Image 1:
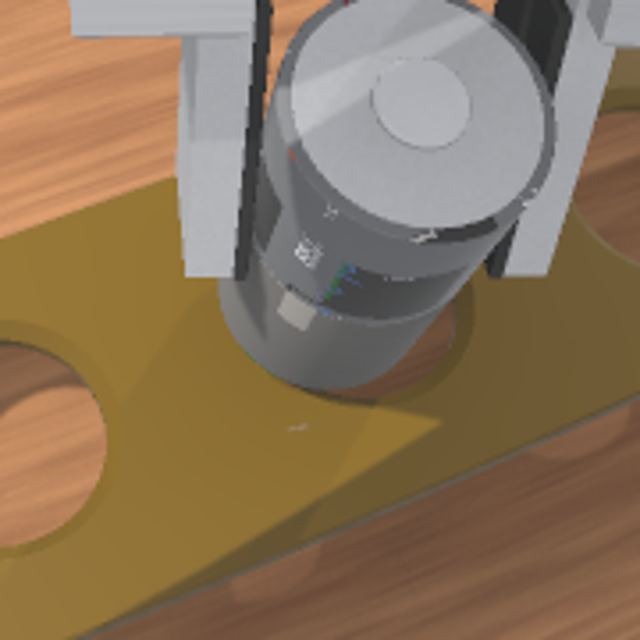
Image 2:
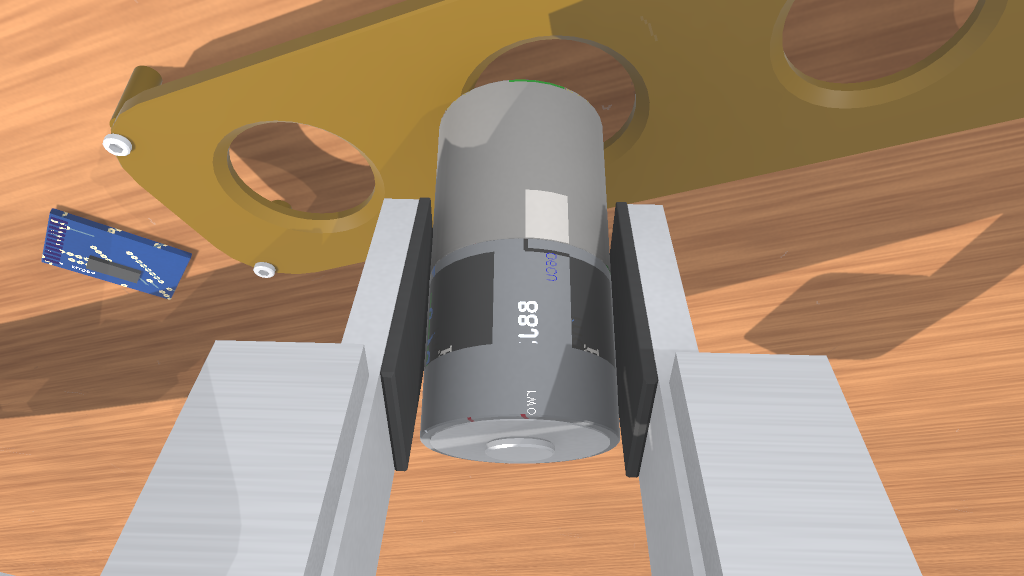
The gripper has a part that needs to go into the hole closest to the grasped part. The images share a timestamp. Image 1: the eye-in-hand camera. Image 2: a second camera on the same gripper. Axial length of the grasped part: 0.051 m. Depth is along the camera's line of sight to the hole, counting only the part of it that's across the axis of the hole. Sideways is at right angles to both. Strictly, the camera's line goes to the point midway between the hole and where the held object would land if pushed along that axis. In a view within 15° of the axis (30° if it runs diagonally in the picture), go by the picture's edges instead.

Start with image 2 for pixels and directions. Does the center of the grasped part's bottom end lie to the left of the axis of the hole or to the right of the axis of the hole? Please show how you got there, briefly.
Tip at (520, 133), hole at (553, 114)
Gap along the axis ≈ 3.5 mm
Pushed straight in, it lands at (521, 117)
Its miss has a component of 32.3 px to the left
Scale that way ≈ 6.17 px/mm
Offset = 32.3 / 6.17 = 5.2 mm
Final answer: Left
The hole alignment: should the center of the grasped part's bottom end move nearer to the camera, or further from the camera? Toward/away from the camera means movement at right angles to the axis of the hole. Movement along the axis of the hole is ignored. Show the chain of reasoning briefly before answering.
Image 2: tip at (520, 133), hole at (553, 114)
Image 1: tip at (322, 288), hole at (358, 294)
Let g be the gap along the axis, d the offset away from image 2's camera, and s the offset to the right in image 2
s ≈ -5.2 mm
In image 2 it looks 2.8 mm out along the axis: 0.69 g + 0.72 d + 0.02 s = 2.8
In image 1 it looks -0.9 mm out along the axis: 0.47 g - 0.79 d + 0.39 s = -0.9
Solving: g = 3.5 mm, d = 0.7 mm
Final answer: Nearer
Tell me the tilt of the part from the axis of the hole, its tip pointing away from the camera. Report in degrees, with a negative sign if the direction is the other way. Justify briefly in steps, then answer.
Tip at (520, 133)
50 mm back along its center line: (519, 444)
If it were straight, that would be at (512, 428)
The difference has a component of 19.1 px further from the camera
At about 2.95 px/mm, that's 19.1 / 2.95 = 6.5 mm
Its rear end leans asin(6.5 / 50) = 7° that way, so its tip points nearer to the camera
Final answer: -7
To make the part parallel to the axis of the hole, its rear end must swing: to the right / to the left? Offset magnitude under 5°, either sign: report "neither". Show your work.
Tip at (520, 133)
50 mm back along its center line: (519, 444)
If it were straight, that would be at (512, 428)
The difference has a component of 6.6 px to the right
At about 7.91 px/mm, that's 6.6 / 7.91 = 0.8 mm
Its rear end leans asin(0.8 / 50) = 1° that way, so its tip points to the left
Final answer: neither
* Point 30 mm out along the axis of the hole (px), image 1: (405, 170)
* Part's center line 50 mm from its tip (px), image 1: (420, 106)
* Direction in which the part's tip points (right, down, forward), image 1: [-0.01, 0.25, 0.97]
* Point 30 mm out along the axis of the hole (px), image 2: (554, 267)
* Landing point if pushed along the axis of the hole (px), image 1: (318, 301)
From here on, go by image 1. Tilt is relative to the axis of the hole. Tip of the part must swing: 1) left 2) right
2
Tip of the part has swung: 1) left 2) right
1
